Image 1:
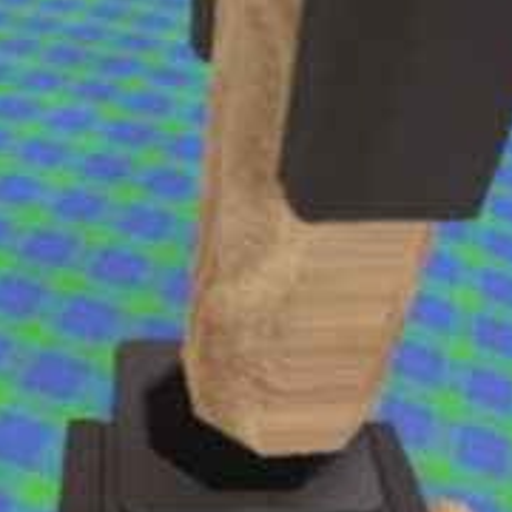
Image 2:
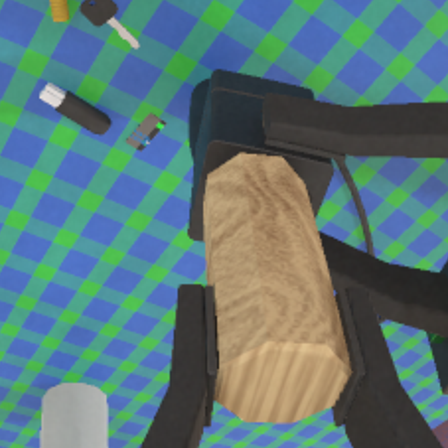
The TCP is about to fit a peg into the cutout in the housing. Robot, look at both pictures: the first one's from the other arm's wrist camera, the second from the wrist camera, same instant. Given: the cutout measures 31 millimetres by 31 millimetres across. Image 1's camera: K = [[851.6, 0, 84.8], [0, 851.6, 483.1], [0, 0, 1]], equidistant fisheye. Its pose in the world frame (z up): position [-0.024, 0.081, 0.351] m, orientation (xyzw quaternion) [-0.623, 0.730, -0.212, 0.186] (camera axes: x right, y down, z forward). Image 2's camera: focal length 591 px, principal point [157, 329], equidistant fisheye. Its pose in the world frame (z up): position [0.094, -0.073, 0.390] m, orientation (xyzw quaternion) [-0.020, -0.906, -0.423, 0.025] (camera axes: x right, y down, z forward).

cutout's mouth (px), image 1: [241, 415]
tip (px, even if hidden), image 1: [279, 385]
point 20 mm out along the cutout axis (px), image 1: [258, 317]
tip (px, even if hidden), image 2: [253, 193]
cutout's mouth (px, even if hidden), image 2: [258, 204]
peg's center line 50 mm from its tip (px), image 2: [271, 311]
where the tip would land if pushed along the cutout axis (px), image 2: [252, 186]
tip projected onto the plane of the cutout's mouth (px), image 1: [275, 402]
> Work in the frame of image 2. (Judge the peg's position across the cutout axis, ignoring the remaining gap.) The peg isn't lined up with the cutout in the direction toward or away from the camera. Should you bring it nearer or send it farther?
Farther
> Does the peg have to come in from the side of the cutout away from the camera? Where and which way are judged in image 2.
No
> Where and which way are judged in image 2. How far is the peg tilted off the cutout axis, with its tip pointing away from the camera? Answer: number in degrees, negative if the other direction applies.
-1
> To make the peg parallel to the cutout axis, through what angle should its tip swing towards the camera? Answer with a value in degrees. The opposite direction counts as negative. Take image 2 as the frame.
-1
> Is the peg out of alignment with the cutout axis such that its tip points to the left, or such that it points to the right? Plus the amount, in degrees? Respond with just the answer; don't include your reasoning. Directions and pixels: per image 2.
left, 4 degrees
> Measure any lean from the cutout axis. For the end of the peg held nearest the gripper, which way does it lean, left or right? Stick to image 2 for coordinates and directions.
right
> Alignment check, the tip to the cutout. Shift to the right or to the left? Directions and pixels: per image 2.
right
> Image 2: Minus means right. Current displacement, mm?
1 mm
